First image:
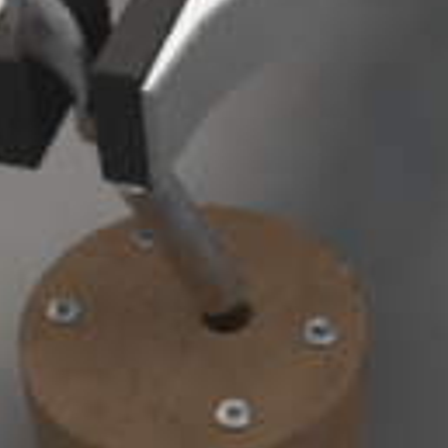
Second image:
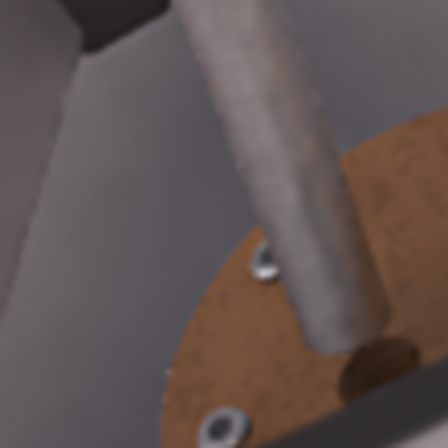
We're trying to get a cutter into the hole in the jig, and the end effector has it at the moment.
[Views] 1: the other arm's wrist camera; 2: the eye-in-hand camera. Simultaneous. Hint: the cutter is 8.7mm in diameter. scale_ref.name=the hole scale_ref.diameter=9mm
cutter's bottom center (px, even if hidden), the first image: [221, 294]
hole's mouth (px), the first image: [226, 313]
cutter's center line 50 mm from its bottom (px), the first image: [107, 125]
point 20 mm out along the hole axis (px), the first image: [220, 231]
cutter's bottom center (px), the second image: [350, 332]
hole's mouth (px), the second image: [379, 374]
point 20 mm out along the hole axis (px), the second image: [275, 253]
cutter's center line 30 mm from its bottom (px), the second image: [248, 51]
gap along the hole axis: 5.9 mm
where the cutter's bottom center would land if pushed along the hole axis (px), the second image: [378, 365]
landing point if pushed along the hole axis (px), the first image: [223, 318]
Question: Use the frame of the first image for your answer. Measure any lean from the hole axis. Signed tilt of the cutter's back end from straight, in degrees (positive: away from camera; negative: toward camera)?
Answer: -10°
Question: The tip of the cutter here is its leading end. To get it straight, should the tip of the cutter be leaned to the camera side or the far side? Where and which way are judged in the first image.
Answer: Lean it 10° to the camera side.
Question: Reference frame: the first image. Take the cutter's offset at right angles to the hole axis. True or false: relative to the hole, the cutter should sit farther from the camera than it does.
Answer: True
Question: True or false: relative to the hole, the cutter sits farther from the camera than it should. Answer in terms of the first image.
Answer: False
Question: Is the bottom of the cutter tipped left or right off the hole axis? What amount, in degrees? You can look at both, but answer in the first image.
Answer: right, 17 degrees
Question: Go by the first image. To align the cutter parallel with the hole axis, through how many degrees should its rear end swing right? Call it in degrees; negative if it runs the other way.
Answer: +17
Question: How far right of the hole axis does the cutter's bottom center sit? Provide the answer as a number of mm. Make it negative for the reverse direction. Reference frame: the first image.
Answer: -0.5
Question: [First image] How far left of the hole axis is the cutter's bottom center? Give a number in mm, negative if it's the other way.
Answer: +0.5
